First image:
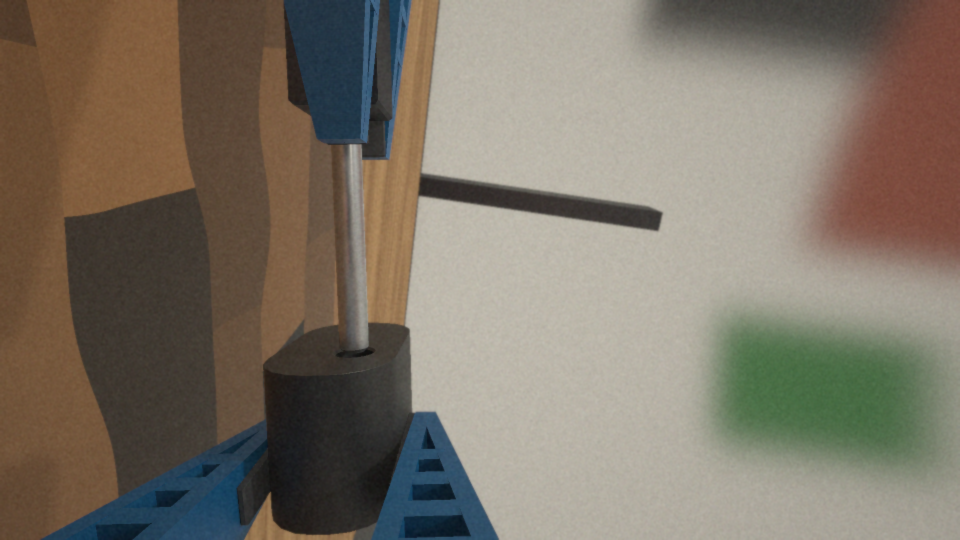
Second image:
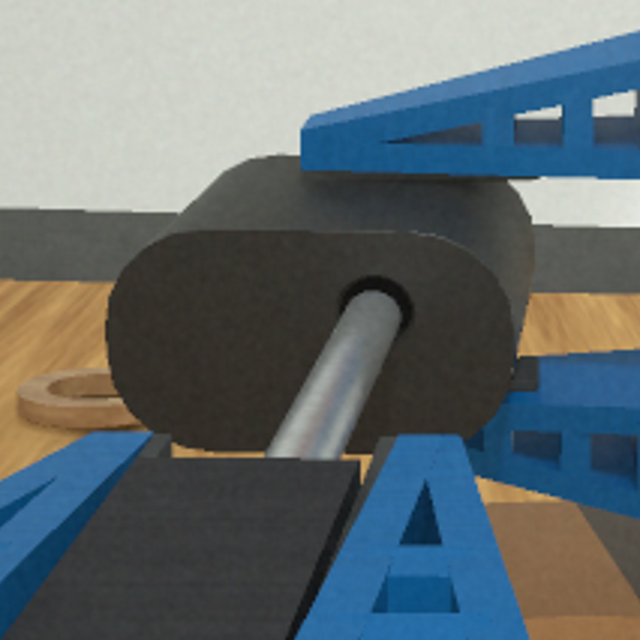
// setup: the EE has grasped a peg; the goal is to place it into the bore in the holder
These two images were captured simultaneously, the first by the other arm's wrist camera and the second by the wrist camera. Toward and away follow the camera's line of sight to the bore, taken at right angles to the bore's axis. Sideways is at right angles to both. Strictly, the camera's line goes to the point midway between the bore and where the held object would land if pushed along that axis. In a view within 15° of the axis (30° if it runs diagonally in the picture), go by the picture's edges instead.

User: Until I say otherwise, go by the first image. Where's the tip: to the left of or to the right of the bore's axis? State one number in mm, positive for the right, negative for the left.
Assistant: 0.0
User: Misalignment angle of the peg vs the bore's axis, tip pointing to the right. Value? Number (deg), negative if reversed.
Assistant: 0.0
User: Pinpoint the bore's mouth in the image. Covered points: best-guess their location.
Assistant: (354, 351)
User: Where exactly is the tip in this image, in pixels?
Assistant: (354, 350)
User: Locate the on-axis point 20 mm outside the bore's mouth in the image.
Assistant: (349, 222)
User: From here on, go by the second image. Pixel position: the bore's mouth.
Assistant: (374, 313)
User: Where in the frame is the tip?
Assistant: (374, 314)
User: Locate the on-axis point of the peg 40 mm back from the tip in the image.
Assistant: (233, 597)
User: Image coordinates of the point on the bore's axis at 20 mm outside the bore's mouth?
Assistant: (318, 425)
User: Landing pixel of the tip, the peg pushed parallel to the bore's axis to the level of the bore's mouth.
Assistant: (374, 313)
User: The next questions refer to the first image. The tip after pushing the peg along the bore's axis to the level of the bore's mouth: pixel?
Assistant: (354, 351)
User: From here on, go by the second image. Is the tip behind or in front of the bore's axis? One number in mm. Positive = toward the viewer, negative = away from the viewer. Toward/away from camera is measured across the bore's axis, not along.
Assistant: 0.0
